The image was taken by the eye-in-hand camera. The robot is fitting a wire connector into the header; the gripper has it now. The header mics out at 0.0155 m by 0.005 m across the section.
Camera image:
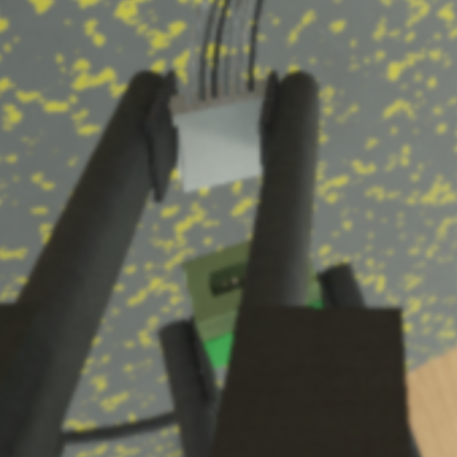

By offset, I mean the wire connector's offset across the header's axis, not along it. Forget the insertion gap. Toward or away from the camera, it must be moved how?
Toward the camera
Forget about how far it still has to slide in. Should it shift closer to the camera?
Yes
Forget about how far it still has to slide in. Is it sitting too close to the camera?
No
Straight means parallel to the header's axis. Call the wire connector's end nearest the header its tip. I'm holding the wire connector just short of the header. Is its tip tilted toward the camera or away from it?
Toward the camera.
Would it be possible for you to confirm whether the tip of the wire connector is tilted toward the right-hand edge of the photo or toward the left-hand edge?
It is tilted toward the left-hand edge.
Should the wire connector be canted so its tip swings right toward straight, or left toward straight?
Right
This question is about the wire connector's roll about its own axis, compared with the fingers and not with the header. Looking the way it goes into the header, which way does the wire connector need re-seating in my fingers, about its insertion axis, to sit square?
Clockwise
